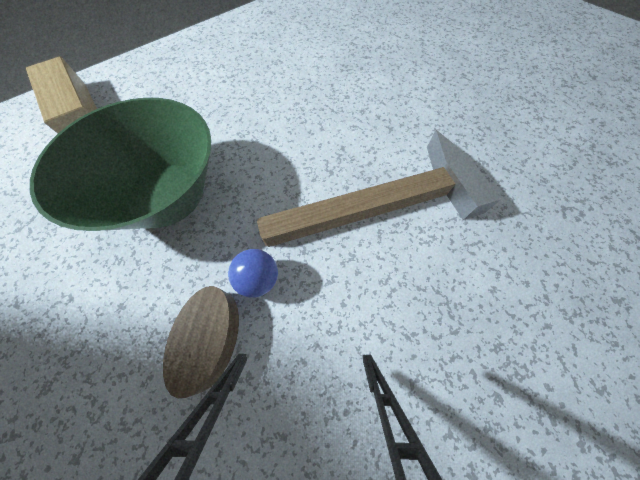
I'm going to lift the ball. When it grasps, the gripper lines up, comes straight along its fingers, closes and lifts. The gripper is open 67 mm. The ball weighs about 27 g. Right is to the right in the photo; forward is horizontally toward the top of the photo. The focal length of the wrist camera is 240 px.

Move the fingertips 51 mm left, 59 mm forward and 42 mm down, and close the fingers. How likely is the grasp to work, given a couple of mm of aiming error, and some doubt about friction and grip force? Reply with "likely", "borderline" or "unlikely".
unlikely
